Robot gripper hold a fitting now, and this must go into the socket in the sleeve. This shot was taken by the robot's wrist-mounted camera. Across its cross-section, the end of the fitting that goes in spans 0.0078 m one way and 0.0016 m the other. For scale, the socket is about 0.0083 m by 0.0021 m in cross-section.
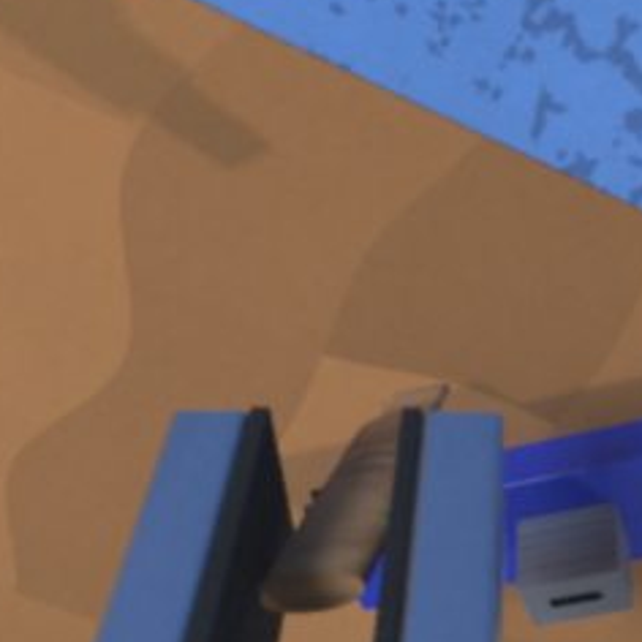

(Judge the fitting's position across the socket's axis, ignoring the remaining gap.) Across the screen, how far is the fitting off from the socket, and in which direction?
21.3 mm to the left
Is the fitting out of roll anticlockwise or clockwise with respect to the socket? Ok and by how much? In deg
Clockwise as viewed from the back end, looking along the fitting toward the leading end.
2.8 deg anticlockwise
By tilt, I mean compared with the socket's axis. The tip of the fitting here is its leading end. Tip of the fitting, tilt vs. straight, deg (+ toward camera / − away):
-12.3°
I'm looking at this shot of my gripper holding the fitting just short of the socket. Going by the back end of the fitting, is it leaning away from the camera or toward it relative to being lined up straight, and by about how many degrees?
Toward the camera, 12.3°
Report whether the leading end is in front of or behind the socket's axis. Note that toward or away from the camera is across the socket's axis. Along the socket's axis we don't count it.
in front
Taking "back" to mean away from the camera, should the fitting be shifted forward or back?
back
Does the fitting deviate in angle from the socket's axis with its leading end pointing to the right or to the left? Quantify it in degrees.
11.2 deg right
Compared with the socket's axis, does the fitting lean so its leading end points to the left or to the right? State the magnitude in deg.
11.2 deg right
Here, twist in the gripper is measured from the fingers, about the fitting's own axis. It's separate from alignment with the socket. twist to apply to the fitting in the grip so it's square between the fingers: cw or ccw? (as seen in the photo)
cw
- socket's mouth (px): (575, 599)
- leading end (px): (421, 393)
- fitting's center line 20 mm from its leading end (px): (371, 481)
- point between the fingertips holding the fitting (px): (347, 479)
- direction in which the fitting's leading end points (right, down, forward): [0.21, -0.48, 0.85]
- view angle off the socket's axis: 52.0 deg
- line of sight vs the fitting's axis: 33.3 deg
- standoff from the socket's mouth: 0.0019 m
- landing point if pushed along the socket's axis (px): (423, 382)
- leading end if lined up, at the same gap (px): (576, 609)
